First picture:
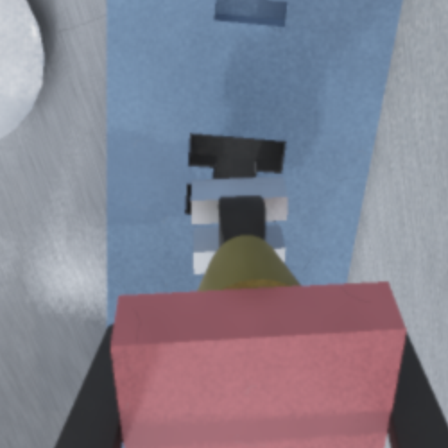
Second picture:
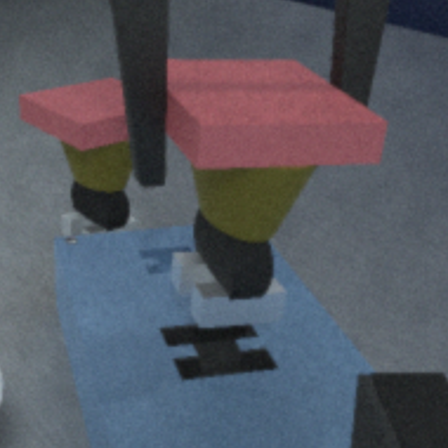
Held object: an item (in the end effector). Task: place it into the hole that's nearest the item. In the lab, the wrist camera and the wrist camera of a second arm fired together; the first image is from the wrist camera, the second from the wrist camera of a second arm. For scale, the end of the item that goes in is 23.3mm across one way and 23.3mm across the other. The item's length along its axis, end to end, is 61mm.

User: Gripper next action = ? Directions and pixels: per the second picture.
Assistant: Tilt the item's rear end 6 degrees left and 2 degrees away from the camera, pivoting on its tip. Turn it 5 degrees clockwise, as seen from its rear end. Move the item 2 mm left and 1 mm away from the camera. Then guide it straight in.

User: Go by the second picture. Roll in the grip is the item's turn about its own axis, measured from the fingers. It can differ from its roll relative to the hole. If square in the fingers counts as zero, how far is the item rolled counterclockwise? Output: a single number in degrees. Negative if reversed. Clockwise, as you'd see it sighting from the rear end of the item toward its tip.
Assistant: -1
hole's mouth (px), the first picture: [234, 178]
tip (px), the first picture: [237, 213]
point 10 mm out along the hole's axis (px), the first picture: [233, 198]
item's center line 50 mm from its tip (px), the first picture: [253, 378]
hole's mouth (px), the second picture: [216, 347]
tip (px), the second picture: [224, 301]
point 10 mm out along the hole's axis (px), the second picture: [217, 315]
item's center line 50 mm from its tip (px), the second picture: [248, 130]
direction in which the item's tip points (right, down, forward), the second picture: [-0.09, 0.95, 0.31]
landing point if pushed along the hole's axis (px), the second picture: [223, 349]
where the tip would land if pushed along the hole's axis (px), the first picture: [238, 183]
